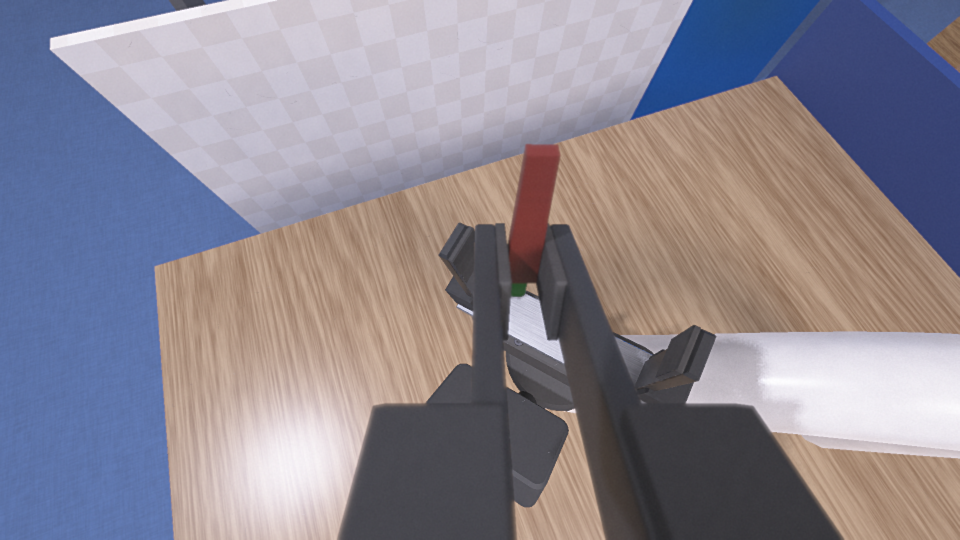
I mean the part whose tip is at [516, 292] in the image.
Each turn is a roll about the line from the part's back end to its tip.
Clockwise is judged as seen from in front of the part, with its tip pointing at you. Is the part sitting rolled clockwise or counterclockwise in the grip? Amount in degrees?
0 degrees
